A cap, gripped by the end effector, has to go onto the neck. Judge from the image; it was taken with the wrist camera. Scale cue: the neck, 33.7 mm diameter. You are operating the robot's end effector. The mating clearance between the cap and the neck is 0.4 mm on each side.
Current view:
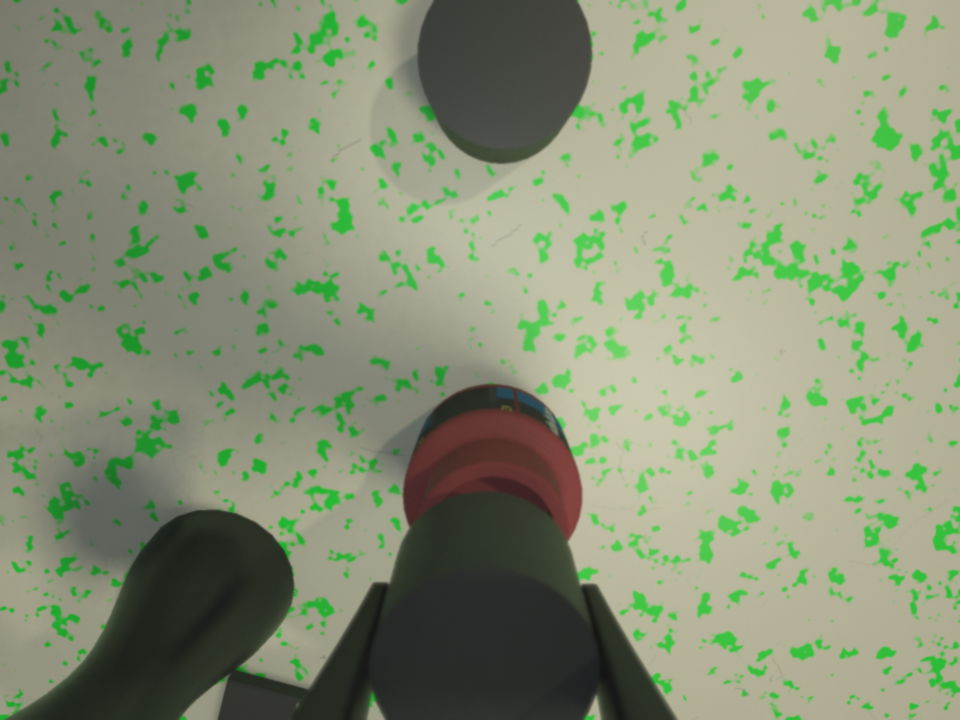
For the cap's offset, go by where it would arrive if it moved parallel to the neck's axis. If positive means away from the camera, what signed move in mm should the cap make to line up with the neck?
-5.2 mm
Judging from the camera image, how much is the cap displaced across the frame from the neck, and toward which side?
1.7 mm toward the left
